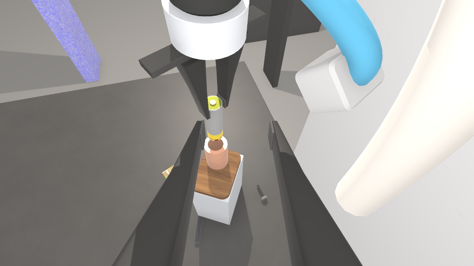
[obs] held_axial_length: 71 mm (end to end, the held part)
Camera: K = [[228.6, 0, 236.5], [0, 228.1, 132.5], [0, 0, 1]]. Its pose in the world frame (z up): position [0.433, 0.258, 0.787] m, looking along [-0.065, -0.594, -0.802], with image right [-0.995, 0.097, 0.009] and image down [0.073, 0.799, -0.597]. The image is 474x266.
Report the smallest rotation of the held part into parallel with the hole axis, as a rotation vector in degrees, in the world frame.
[6, 1, 0]
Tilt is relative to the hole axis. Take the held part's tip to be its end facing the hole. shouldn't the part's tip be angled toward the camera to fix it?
yes
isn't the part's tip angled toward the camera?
no
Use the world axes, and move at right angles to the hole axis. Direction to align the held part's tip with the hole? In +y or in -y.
+y
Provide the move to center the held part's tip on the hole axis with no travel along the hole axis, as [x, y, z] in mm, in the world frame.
[0.8, 4.7, 0.0]
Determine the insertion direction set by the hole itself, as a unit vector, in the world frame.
[0.00, 0.00, -1.00]
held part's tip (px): (215, 134)
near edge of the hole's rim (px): (216, 150)
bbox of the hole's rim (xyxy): [207, 137, 223, 150]
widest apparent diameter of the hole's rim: 16 px
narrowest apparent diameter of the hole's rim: 13 px
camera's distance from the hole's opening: 32.5 cm
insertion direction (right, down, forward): [-0.01, 0.60, 0.80]
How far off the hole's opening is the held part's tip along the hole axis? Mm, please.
Unclear from this far: probably 0 to 32 mm. A closer look would help.
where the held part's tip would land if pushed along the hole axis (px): (216, 141)
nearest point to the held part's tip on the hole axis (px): (214, 137)
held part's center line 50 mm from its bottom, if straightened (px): (212, 109)
